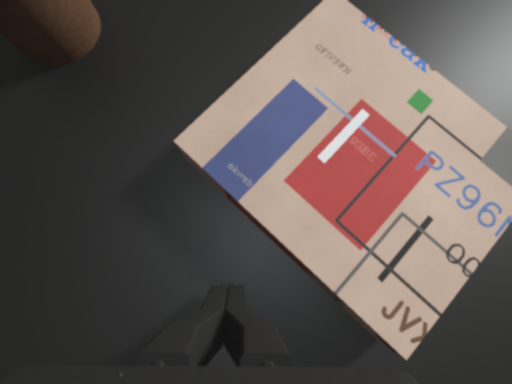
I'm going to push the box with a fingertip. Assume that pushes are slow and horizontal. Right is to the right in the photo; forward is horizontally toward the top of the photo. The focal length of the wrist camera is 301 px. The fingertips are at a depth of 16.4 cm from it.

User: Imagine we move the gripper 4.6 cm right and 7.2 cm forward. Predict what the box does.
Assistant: It slides, and turns clockwise by about 10° (seen from above).
